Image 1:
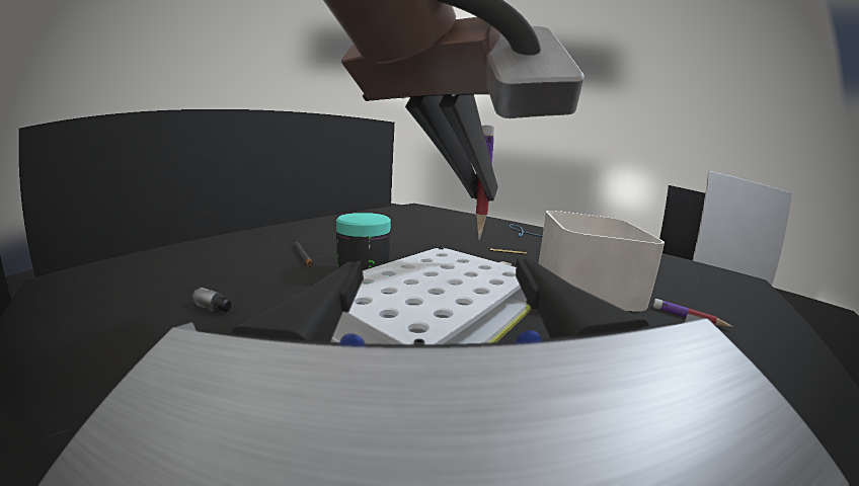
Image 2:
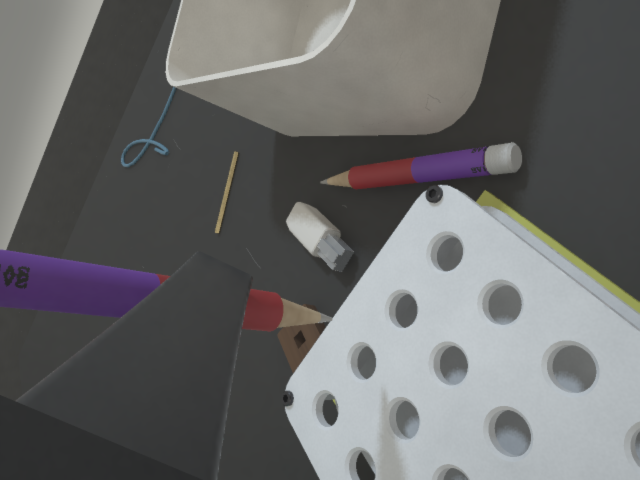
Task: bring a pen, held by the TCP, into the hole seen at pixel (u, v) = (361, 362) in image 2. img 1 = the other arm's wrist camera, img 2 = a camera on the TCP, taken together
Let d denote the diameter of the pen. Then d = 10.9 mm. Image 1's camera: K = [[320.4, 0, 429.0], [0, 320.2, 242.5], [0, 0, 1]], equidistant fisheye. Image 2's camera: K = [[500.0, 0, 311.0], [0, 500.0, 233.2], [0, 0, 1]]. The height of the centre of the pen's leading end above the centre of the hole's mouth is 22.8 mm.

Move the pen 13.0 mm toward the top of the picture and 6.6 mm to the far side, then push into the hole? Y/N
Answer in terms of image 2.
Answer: No. That move goes the wrong way. Shift the pen 13.0 mm toward the bottom of the picture and 6.6 mm to the far side. Then slide it straight in.
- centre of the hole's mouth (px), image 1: x=462, y=260
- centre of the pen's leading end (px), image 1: x=479, y=239
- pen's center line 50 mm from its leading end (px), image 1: x=484, y=185
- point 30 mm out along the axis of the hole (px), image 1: x=464, y=229
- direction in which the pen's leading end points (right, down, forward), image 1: [-0.06, 0.96, 0.27]
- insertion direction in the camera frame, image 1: [-0.06, 0.96, 0.27]
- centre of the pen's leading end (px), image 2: x=331, y=319
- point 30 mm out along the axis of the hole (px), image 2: x=296, y=359
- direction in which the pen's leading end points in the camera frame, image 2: [0.73, 0.20, 0.66]
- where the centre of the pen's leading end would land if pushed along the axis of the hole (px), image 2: x=378, y=325
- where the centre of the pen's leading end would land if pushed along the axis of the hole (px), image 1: x=476, y=263
